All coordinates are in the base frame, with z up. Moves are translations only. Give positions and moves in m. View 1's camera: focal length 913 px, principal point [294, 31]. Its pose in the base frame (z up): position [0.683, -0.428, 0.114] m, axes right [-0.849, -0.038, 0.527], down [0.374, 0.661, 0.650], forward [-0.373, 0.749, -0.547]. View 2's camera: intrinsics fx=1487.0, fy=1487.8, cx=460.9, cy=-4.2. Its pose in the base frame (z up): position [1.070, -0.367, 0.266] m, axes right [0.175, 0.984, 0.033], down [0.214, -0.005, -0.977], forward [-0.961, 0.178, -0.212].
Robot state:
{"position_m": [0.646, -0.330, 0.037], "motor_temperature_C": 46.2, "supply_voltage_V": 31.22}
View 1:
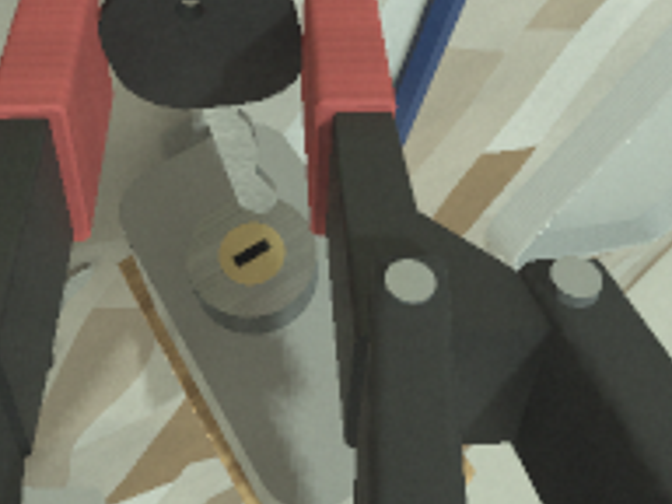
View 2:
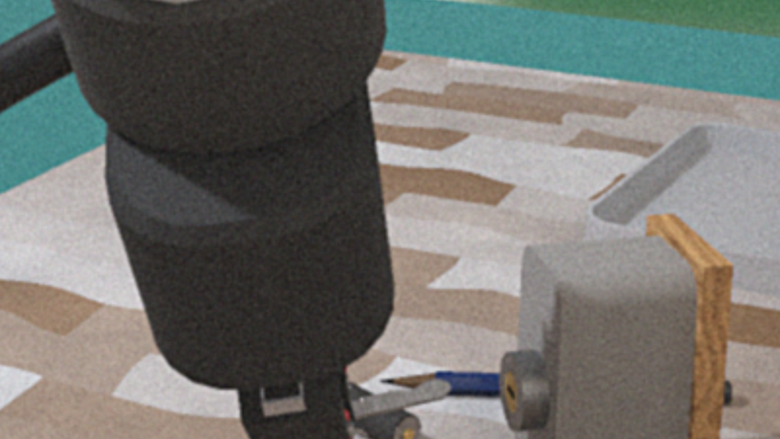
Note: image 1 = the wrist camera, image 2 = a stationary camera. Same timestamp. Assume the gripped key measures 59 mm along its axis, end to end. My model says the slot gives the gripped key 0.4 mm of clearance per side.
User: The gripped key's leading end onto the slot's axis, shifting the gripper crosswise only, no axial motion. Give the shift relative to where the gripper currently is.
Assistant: [0.003, 0.000, -0.003]
